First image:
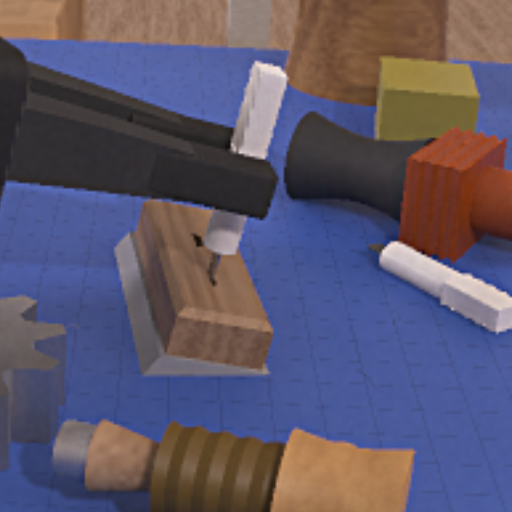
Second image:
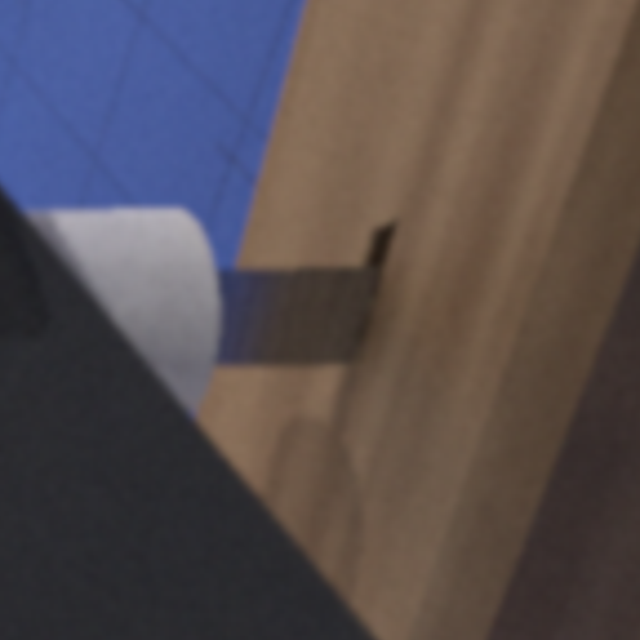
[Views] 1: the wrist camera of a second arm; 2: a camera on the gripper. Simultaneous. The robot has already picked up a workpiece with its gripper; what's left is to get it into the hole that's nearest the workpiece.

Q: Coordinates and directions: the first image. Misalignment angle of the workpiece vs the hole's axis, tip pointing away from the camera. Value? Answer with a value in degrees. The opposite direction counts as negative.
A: -1
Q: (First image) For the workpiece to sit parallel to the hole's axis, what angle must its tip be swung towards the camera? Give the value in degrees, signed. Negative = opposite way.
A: -1
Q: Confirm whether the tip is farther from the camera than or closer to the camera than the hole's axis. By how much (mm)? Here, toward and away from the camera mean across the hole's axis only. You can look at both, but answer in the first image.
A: farther, 1.2 mm
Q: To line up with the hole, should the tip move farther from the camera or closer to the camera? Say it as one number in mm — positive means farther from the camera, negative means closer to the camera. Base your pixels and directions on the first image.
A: -1.2
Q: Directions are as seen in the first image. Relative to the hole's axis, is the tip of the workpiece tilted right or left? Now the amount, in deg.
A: left, 1°
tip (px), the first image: [210, 277]
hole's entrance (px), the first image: [213, 280]
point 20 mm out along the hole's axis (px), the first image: [238, 189]
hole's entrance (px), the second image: [369, 273]
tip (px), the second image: [360, 310]
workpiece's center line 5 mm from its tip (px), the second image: [223, 312]
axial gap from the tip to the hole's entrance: 0.2 mm
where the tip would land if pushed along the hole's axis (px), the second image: [365, 309]
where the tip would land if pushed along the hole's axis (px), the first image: [210, 277]
